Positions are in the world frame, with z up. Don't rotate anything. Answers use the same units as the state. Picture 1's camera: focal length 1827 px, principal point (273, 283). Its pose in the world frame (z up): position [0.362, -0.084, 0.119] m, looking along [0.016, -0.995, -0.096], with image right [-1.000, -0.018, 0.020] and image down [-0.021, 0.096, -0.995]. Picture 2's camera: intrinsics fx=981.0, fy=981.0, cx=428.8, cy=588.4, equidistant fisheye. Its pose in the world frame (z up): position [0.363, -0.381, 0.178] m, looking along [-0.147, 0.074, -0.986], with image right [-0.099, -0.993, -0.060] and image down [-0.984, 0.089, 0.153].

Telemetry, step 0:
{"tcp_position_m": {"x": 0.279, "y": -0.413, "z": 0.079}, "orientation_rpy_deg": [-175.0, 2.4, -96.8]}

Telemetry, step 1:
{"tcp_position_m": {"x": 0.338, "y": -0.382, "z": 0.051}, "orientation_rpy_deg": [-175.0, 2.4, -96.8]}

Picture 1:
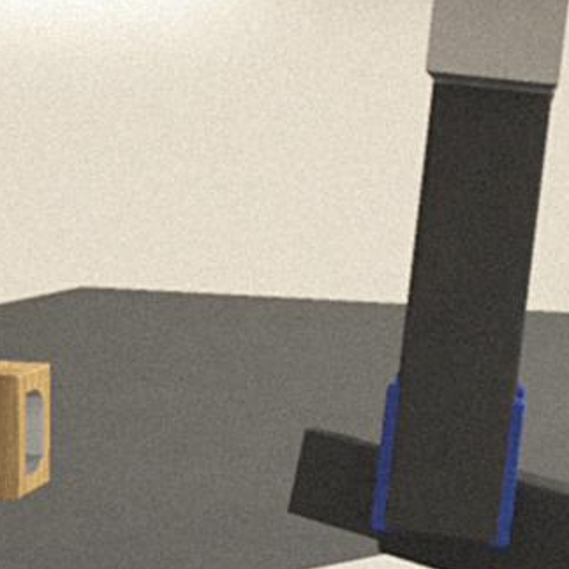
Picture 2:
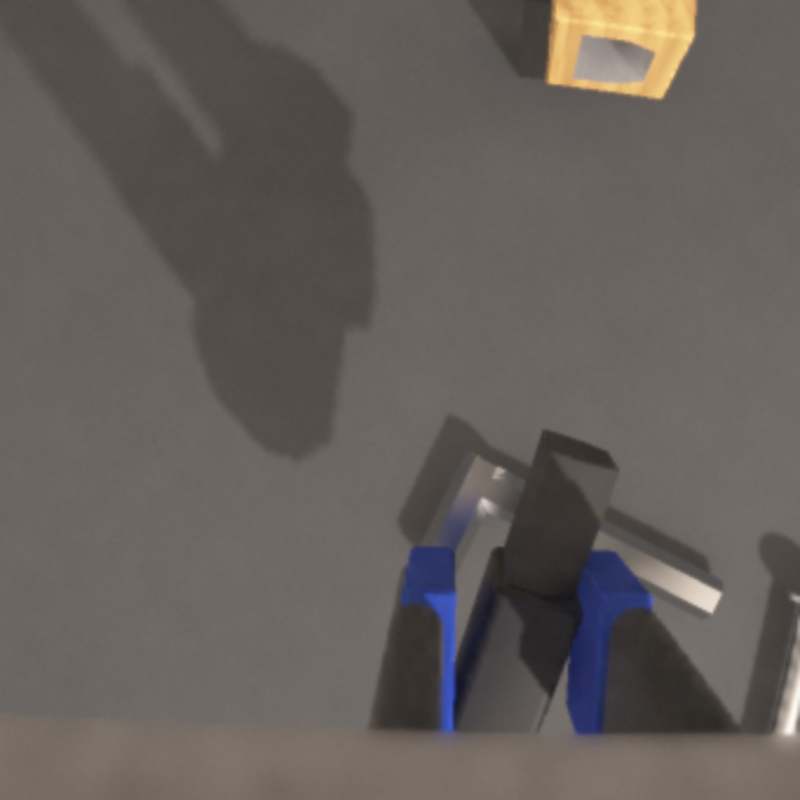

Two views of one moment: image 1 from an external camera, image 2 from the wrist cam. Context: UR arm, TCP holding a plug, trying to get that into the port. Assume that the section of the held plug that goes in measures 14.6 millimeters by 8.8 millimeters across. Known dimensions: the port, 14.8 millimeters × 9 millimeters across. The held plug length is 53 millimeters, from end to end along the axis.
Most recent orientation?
[-175.0, 2.4, -96.8]
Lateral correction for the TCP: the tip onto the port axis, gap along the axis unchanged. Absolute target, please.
{"x": 0.338, "y": -0.381, "z": 0.055}
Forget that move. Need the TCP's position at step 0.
{"x": 0.279, "y": -0.413, "z": 0.079}
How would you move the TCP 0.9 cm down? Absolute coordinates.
{"x": 0.338, "y": -0.382, "z": 0.042}
